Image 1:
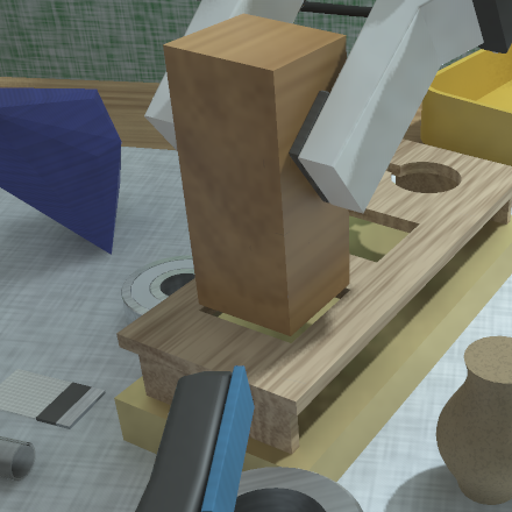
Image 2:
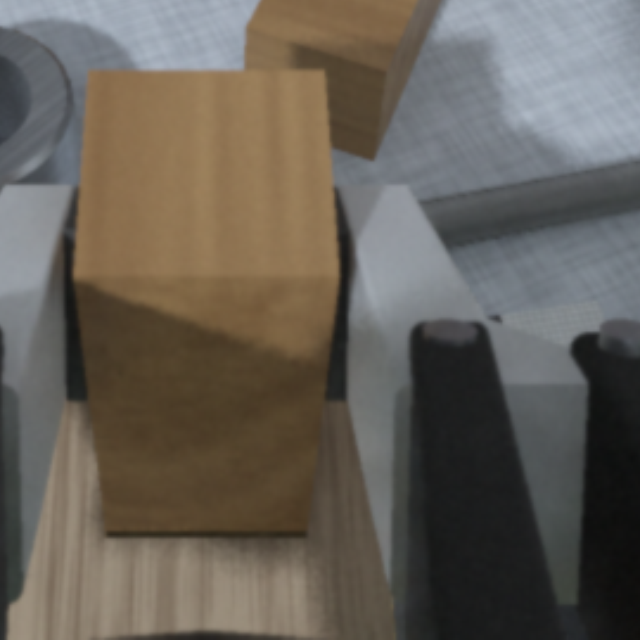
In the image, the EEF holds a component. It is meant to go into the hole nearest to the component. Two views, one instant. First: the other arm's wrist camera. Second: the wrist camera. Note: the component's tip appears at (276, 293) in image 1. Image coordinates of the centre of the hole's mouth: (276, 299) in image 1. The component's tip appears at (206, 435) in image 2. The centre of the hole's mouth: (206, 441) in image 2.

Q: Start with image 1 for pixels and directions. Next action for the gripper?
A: It's lined up and straight, so push it straight in.
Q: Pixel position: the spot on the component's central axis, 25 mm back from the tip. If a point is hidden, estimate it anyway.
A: (269, 203)
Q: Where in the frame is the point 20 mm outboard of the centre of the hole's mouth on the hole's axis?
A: (271, 229)
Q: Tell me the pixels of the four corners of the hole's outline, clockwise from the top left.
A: (198, 310), (263, 261), (350, 289), (291, 343)
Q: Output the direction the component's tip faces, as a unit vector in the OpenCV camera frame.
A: [-0.05, 0.80, 0.60]
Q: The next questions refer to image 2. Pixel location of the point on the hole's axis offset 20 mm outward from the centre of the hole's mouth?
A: (206, 370)
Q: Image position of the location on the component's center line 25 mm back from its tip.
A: (206, 344)
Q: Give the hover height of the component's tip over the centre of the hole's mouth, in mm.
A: 2
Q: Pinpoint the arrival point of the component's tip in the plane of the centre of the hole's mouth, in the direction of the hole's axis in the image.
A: (206, 441)
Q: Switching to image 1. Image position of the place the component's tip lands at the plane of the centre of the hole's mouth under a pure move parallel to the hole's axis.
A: (276, 299)
